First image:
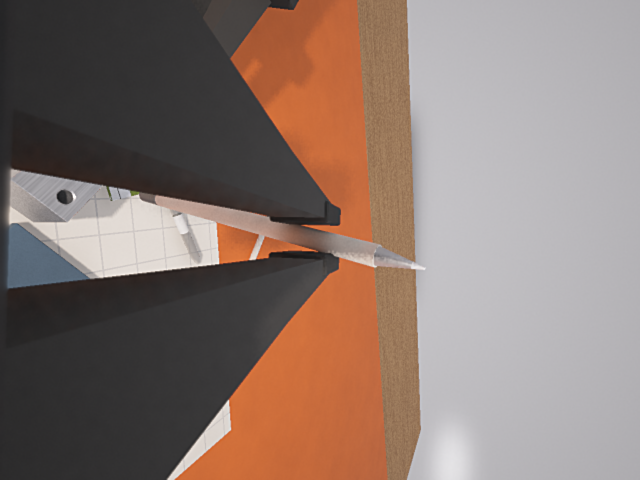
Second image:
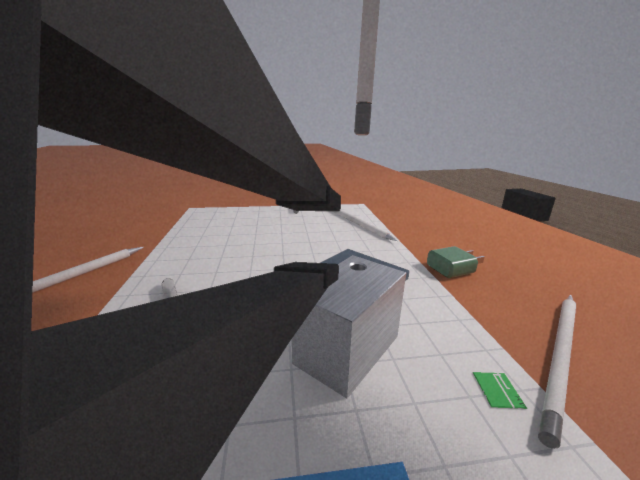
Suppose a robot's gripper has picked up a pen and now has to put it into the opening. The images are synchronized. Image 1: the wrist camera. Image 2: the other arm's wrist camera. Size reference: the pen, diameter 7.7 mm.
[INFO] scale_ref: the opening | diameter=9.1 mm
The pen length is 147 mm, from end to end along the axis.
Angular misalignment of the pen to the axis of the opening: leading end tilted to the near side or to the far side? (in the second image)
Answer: Near side

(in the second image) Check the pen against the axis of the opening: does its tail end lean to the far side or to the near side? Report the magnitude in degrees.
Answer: 11 degrees to the far side

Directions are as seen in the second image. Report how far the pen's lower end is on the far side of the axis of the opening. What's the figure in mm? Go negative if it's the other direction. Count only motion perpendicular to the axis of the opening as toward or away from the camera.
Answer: 0
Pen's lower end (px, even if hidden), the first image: [145, 194]
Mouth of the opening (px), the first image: [65, 197]
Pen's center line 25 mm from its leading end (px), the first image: [175, 202]
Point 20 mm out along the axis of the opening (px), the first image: [83, 195]
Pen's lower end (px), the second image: [361, 134]
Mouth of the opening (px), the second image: [358, 266]
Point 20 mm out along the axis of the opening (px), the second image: [360, 234]
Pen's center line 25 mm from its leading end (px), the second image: [365, 80]
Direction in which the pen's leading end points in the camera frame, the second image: [-0.05, 0.98, 0.19]
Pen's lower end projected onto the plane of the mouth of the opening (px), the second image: [353, 265]
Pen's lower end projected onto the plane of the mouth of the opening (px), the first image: [70, 198]
